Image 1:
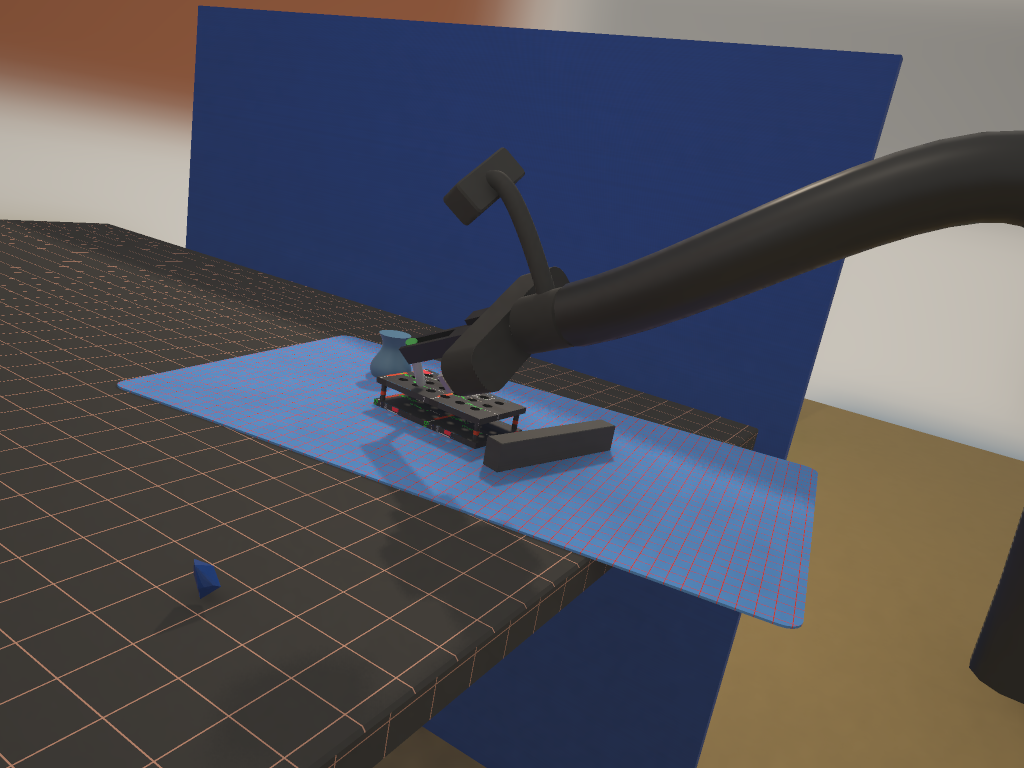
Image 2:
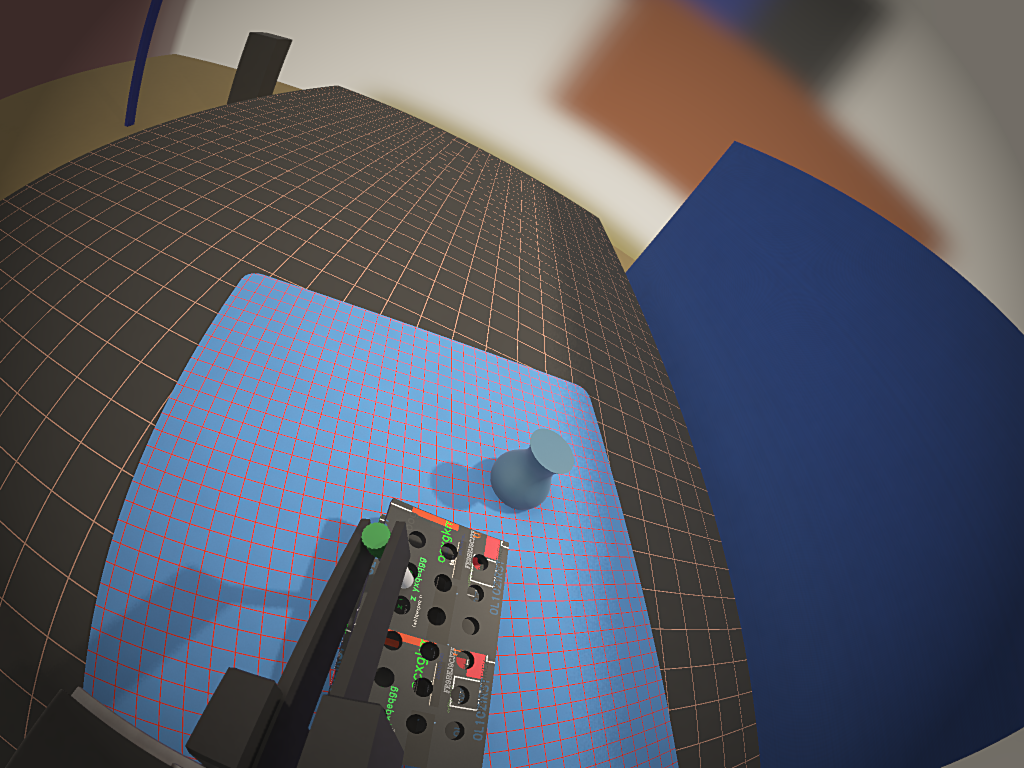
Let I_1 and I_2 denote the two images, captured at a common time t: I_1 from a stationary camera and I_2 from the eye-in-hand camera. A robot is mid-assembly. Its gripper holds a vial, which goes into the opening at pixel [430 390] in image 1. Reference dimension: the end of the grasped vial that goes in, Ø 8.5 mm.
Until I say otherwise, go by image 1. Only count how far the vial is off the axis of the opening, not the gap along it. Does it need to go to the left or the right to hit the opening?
right
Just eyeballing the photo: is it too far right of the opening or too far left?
It's too far left.
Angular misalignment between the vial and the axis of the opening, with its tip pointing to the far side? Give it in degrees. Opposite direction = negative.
+25
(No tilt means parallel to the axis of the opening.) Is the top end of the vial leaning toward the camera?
Yes
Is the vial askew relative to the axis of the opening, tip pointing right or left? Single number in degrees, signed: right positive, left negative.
+16
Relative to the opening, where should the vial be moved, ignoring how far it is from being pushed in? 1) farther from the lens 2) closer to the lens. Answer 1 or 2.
2
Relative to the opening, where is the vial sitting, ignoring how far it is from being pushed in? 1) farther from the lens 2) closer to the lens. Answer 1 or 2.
1
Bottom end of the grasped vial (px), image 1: (421, 383)
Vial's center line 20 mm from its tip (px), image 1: (417, 367)
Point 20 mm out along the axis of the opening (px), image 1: (434, 369)
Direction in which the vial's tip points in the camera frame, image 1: [0.09, 0.75, 0.66]
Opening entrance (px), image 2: (400, 604)
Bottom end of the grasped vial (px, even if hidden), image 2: (404, 580)
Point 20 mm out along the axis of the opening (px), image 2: (414, 596)
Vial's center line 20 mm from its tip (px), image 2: (394, 565)
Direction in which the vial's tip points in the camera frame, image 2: [-0.01, 0.72, 0.69]
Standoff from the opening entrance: 3.5 mm
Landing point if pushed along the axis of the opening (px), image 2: (402, 582)
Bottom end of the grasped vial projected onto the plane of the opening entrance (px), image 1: (420, 387)
